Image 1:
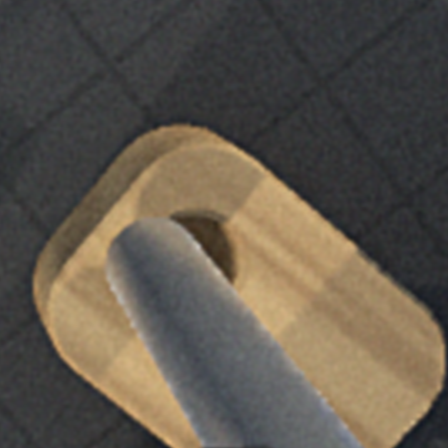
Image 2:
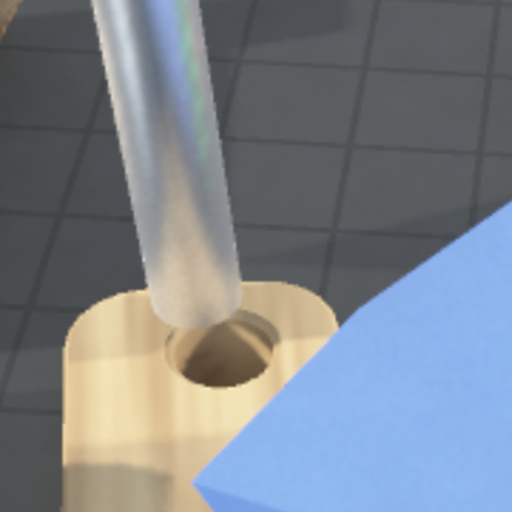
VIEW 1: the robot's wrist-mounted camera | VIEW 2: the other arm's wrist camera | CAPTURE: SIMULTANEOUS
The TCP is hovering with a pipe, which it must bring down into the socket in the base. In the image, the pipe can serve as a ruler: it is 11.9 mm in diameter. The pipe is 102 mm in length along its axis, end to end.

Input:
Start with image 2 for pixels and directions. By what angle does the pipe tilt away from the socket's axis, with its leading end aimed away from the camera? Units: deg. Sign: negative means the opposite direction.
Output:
+1.9

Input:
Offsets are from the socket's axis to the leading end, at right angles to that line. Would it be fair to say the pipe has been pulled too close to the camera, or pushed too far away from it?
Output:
pushed

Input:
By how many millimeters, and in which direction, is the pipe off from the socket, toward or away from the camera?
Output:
5.8 mm away from the camera

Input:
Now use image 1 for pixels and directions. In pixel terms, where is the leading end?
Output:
[151, 262]

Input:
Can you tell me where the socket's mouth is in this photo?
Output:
[192, 265]

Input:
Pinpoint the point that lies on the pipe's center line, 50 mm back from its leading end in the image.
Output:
[237, 388]

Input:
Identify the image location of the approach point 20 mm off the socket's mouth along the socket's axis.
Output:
[225, 300]

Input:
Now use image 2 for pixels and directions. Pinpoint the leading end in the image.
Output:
[197, 296]

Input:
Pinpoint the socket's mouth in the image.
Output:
[223, 347]

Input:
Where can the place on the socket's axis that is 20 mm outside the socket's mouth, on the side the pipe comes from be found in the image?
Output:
[210, 231]

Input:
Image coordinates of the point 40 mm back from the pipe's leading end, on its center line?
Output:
[155, 56]

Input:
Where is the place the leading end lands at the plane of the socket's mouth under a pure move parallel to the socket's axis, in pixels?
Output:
[199, 319]

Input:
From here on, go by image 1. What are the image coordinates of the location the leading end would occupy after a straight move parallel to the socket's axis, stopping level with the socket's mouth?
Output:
[145, 256]

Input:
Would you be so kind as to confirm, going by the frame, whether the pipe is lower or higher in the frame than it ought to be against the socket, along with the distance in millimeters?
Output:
Higher, 1.3 mm
